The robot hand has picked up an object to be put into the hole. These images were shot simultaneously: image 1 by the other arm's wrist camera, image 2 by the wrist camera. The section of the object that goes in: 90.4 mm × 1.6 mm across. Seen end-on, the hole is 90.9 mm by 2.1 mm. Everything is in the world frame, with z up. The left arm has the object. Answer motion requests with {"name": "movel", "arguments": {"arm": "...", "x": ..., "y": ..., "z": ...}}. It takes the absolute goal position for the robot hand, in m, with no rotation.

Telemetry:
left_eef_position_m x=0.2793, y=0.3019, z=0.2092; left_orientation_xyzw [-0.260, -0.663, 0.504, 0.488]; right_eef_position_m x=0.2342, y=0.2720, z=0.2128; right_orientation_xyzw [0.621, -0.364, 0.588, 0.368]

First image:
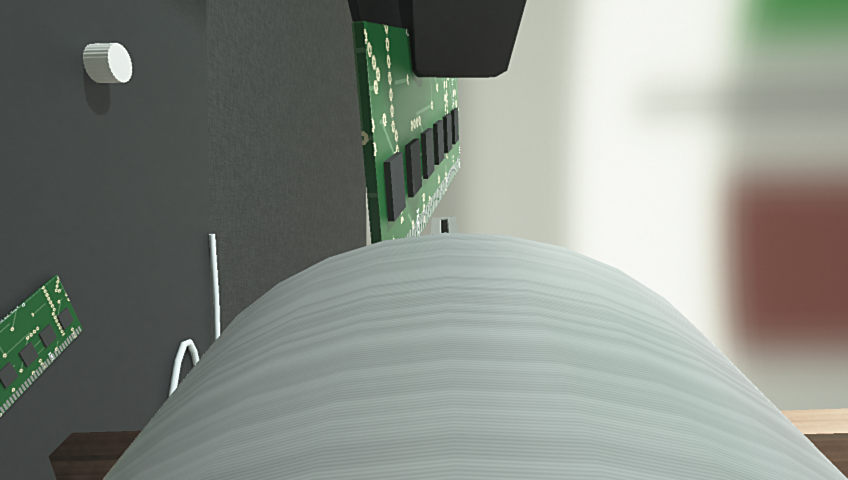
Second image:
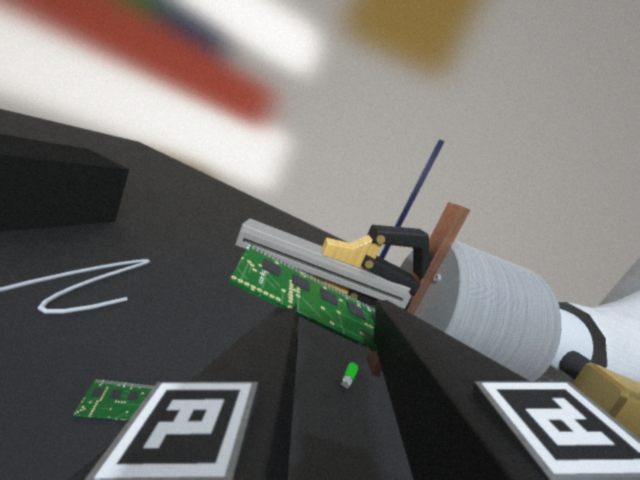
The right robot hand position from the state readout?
x=0.2342, y=0.2720, z=0.2128
